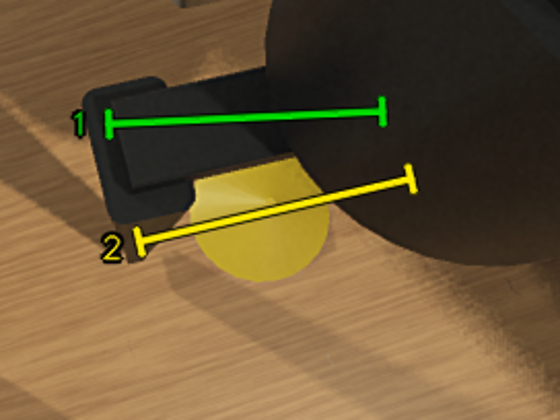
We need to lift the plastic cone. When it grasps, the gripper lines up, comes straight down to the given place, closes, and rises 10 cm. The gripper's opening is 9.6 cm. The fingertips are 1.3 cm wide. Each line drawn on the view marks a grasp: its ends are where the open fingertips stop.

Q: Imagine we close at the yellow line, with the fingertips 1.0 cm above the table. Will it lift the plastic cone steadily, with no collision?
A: No.
